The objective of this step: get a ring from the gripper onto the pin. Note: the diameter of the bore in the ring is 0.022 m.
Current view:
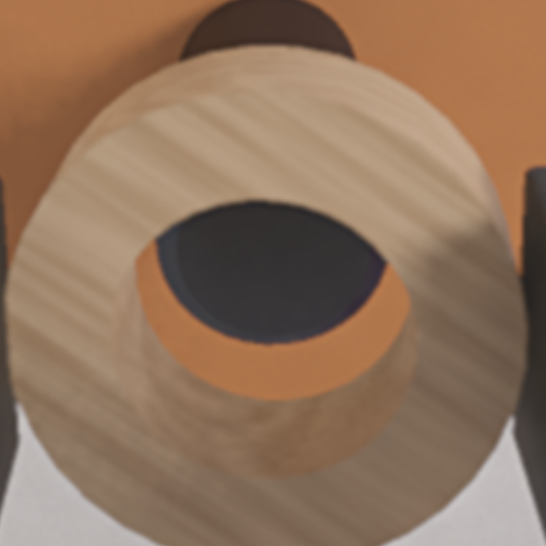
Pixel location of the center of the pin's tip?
[274, 248]
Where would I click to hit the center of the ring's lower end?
[274, 274]
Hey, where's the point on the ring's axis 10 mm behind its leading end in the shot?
[265, 330]
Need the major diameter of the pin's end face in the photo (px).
195 px
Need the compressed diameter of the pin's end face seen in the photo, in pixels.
177 px
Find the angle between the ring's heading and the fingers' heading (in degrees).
5 degrees
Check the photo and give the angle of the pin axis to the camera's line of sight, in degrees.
25 degrees
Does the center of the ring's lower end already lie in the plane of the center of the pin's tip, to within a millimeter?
No
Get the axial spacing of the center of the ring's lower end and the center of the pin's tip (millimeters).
14.8 mm
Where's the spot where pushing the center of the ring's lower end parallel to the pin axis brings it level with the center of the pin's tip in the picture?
[271, 201]
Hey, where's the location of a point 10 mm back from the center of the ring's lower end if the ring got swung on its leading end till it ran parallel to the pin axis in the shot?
[276, 334]
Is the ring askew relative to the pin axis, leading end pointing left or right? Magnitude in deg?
Right, 5 degrees
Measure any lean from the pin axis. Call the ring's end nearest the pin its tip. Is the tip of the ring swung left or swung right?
It's swung right.
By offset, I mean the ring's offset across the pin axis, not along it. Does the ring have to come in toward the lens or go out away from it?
out
